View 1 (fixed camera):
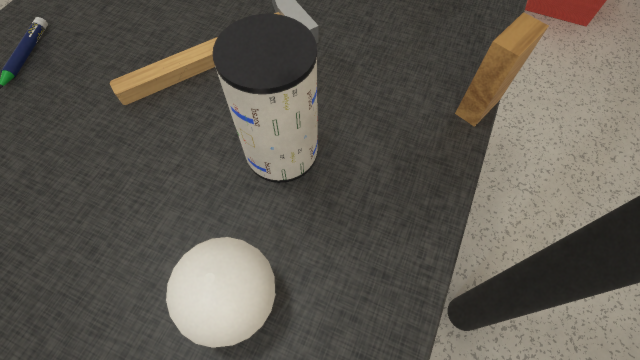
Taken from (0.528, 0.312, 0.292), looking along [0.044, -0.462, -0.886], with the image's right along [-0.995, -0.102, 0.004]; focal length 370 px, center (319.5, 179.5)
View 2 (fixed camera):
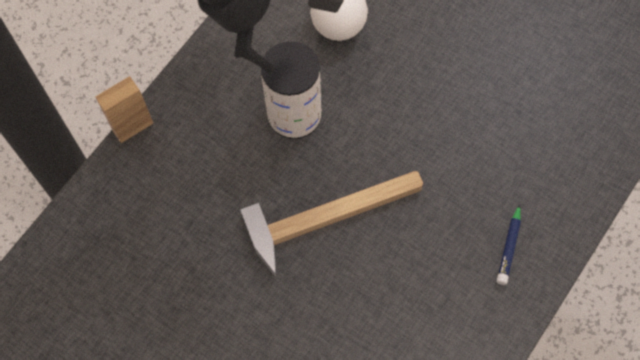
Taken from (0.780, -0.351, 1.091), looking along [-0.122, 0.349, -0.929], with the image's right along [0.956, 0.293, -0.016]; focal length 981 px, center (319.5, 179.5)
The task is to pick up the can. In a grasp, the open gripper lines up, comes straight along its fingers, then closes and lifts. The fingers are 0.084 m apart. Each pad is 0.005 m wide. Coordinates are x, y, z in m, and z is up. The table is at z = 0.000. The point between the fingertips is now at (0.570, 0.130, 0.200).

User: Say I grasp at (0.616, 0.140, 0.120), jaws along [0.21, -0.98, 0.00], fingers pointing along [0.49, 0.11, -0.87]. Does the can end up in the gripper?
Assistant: No

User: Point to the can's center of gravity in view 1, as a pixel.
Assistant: (274, 109)
